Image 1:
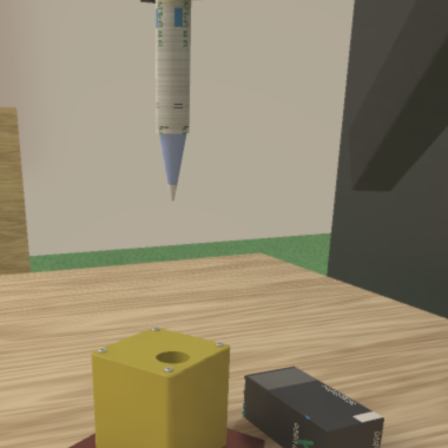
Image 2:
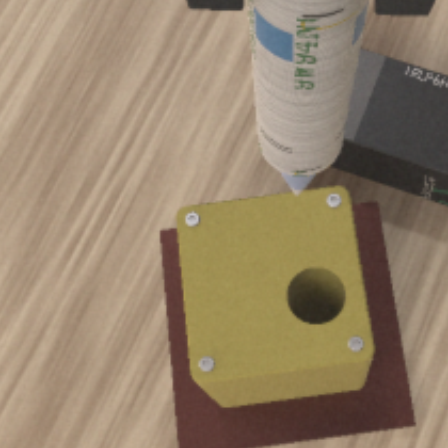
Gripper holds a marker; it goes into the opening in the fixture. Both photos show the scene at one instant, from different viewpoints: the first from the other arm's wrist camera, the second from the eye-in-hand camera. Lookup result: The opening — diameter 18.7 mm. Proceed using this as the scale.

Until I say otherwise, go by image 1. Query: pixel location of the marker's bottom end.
x=172, y=200

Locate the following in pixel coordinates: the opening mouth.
x=172, y=357

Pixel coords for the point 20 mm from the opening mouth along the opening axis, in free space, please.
x=173, y=321

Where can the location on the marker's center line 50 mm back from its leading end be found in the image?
x=173, y=89

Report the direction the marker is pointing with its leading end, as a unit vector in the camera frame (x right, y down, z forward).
[0.00, 0.90, 0.44]

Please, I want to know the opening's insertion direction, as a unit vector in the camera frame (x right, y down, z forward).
[0.00, 0.93, 0.38]

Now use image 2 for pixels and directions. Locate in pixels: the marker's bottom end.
x=297, y=191

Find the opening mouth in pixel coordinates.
x=316, y=295

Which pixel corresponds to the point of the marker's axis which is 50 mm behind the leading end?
x=302, y=91

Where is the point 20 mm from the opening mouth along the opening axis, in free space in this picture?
x=315, y=278

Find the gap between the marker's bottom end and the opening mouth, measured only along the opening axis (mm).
82 mm

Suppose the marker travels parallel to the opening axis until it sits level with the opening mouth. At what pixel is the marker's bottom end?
x=306, y=287

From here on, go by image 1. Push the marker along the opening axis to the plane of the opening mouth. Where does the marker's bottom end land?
x=172, y=354

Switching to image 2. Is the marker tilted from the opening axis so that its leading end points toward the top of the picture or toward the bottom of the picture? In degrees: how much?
up, 3°

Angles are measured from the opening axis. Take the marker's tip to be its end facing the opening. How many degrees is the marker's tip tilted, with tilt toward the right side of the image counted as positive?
-3°

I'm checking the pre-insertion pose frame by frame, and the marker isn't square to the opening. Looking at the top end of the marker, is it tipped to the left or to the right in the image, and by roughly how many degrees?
To the right, about 3°

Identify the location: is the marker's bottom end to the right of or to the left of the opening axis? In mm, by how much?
left, 3 mm

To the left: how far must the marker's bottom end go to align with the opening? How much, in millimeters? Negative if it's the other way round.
-3

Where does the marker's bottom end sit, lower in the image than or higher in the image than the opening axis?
higher

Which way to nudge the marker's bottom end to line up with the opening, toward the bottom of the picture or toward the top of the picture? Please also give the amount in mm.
down, 3 mm

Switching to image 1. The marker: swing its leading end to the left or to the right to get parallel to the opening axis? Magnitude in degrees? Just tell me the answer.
0°
